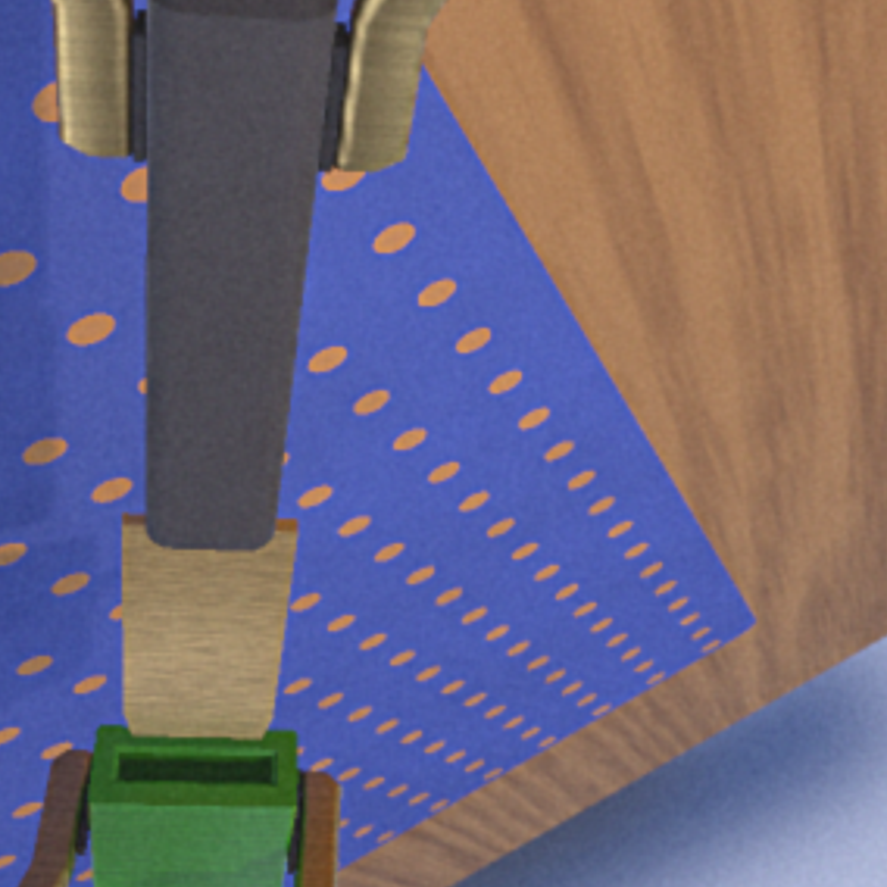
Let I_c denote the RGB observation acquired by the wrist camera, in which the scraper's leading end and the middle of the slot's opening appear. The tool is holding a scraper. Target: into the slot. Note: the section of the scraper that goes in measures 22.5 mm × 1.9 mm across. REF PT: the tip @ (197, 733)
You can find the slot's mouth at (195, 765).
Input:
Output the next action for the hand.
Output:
It's lined up and straight, so slide it straight in.
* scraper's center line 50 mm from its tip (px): (208, 565)
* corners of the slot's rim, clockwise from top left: (119, 750), (272, 754), (272, 781), (116, 777)
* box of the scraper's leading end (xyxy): [132, 729, 261, 738]
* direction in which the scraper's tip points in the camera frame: [-0.10, 0.75, 0.65]
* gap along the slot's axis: 11.5 mm
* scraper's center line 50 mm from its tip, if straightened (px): (208, 565)
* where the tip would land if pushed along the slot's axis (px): (195, 765)
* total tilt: 0°
